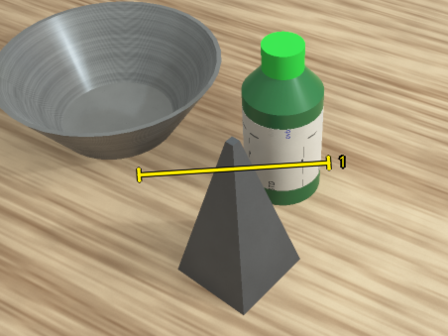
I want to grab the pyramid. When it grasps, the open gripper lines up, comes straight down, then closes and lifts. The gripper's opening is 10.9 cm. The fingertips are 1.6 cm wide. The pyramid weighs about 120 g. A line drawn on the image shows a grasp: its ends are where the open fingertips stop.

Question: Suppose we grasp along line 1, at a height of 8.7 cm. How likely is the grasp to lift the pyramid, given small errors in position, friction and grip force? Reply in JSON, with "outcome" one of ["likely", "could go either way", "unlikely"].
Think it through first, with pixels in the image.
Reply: Open fingertips: (139, 175) and (328, 162)
Way in: clear.
The fingers overlap it by 2.2 cm from their tips.
Width at the pads: 2.1 cm
Once gripped, the pads press on it about 20° from head-on.
Weight: about 120 g
Center of mass: (237, 233), 0.0 cm horizontally from the middle of where it's gripped
The pads can hold that.
Answer: {"outcome": "likely"}
